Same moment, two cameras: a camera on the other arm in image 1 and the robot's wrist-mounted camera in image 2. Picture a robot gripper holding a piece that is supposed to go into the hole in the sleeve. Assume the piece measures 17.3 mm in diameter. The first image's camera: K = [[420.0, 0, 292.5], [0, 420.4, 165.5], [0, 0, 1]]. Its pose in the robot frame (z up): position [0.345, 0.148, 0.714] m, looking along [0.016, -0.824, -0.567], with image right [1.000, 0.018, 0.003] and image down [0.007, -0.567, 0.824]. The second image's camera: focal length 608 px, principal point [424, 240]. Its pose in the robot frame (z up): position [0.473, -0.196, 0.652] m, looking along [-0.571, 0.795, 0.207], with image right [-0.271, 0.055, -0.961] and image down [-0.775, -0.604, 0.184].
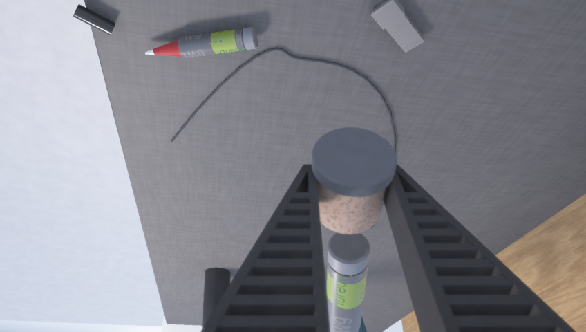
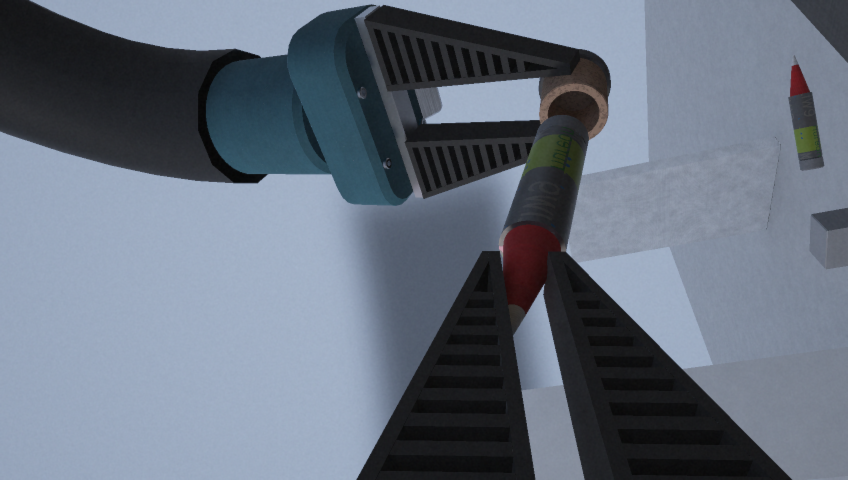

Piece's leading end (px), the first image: [348, 244]
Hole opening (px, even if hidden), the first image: [346, 207]
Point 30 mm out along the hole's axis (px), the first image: [339, 250]
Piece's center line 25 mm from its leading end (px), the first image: [346, 279]
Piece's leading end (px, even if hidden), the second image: [562, 137]
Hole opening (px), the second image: [573, 114]
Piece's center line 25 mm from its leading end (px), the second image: [552, 174]
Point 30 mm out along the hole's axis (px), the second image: [572, 156]
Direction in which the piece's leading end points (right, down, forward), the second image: [0.30, -0.58, 0.76]
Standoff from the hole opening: 21 mm
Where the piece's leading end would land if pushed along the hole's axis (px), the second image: [564, 109]
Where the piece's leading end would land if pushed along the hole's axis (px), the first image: [354, 213]
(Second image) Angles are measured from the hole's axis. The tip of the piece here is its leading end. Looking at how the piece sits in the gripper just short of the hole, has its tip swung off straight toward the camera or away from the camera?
Its tip has swung 2° away from the camera.
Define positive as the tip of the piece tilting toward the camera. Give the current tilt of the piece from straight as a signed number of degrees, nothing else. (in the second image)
-2
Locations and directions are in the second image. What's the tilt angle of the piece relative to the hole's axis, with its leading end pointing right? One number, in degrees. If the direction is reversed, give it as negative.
6
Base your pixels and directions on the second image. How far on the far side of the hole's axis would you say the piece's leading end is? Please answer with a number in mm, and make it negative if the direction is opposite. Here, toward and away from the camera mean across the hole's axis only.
-2
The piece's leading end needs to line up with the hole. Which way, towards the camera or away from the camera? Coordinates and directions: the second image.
Away
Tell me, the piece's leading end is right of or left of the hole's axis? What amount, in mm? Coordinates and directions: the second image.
3 mm left
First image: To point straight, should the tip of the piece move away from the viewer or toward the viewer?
toward
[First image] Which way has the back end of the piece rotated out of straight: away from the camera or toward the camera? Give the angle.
Toward the camera, 5°
